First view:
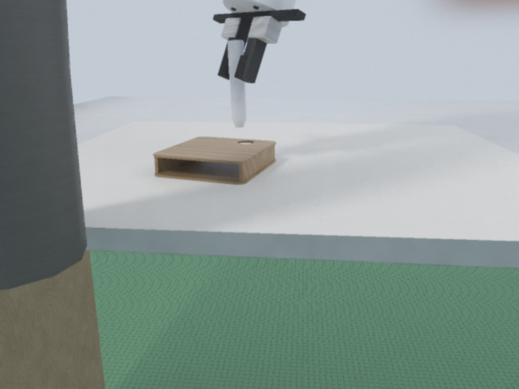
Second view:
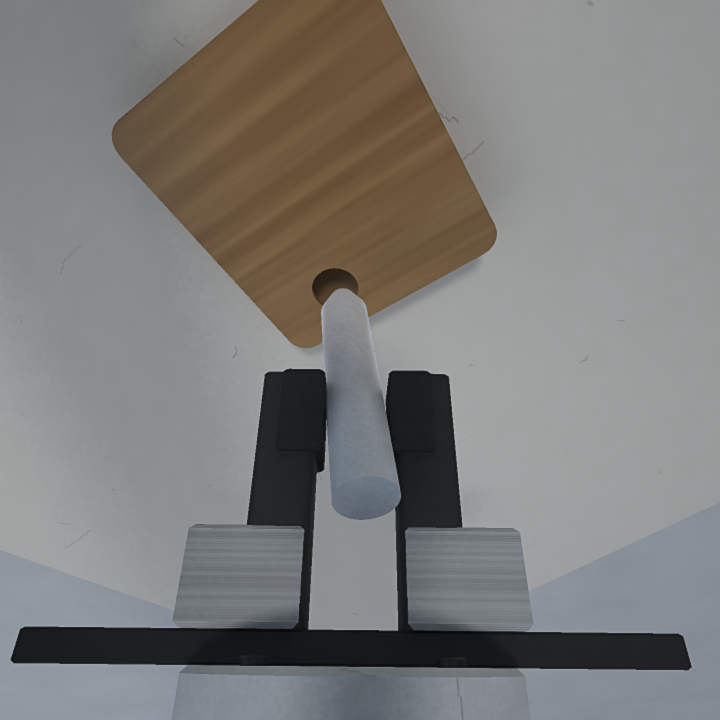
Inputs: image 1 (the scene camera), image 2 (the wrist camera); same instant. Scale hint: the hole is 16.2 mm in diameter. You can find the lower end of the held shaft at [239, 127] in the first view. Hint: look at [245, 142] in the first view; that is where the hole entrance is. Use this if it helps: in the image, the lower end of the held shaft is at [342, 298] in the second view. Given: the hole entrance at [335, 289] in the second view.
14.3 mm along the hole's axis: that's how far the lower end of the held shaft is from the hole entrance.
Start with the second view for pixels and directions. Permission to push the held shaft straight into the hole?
No. Swing the held shaft's tail end 4.0° to the left, pivoting on its tip. Move the held shaft 2.5 mm to the left and 4.9 mm away from the viewer. Then guide it straight in.
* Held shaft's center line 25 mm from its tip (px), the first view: [238, 100]
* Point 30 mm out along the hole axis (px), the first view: [245, 110]
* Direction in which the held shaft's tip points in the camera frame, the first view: [0.04, 0.97, 0.24]
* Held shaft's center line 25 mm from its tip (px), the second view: [348, 345]
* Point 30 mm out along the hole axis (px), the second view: [333, 339]
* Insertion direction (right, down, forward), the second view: [-0.02, -0.62, 0.78]
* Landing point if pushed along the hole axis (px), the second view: [342, 276]
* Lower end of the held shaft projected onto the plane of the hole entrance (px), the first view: [239, 142]

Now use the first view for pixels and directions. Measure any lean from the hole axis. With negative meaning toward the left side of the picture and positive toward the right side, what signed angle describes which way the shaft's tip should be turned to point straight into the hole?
-2.2°

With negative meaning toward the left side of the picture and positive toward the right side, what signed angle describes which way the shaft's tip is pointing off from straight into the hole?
+2.2°

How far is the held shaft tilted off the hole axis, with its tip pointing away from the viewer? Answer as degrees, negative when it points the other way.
-3.3

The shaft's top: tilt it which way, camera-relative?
Toward the camera.
